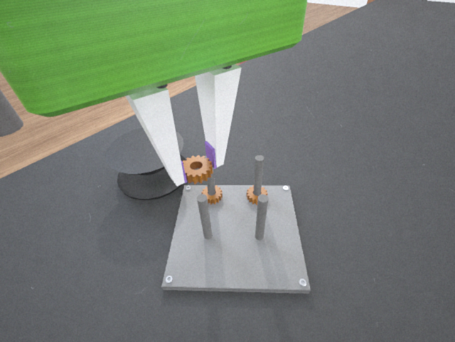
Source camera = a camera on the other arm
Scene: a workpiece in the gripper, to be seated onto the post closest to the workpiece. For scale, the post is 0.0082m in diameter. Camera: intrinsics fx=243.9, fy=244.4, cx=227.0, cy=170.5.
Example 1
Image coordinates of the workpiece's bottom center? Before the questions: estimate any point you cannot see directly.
[197, 172]
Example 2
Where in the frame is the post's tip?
[201, 197]
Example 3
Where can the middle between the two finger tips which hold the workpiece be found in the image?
[197, 171]
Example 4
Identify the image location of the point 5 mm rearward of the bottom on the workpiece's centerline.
[196, 167]
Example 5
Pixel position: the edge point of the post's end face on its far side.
[201, 194]
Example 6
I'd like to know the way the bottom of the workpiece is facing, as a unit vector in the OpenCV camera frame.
[0.04, 0.72, 0.69]
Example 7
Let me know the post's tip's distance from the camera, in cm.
19.7 cm
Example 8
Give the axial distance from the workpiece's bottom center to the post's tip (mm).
27.1 mm
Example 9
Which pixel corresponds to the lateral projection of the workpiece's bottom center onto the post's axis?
[197, 173]
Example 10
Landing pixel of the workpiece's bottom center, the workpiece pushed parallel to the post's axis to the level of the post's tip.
[201, 197]
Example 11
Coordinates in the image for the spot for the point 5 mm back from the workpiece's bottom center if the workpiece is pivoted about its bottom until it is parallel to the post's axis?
[196, 167]
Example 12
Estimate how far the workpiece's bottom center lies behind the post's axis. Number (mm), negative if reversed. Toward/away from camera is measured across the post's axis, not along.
0.6
